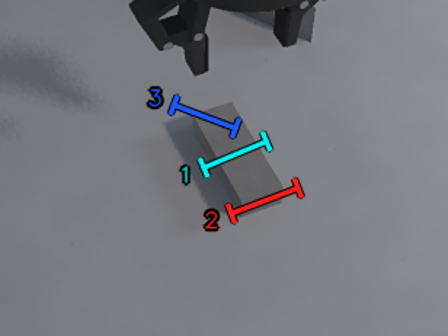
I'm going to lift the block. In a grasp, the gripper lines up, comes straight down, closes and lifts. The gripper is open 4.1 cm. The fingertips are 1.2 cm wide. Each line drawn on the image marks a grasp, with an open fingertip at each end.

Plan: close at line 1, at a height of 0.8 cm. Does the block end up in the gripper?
Yes
